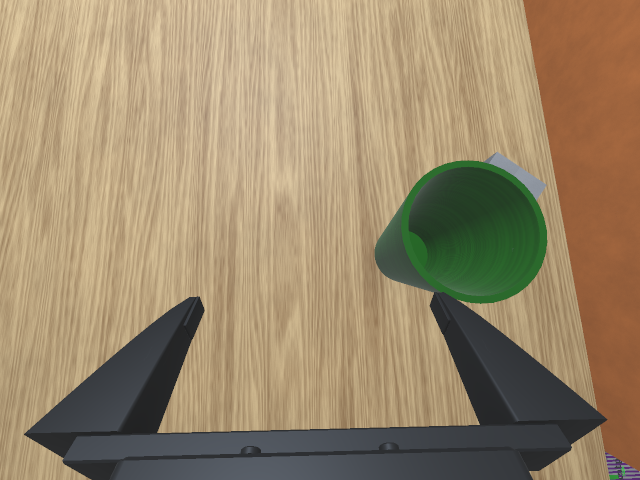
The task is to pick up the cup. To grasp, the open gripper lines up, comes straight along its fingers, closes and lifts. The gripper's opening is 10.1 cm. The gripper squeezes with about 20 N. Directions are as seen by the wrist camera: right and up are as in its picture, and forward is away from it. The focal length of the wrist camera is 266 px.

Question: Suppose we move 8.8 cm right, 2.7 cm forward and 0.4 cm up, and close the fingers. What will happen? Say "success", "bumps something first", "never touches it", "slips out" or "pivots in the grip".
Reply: slips out
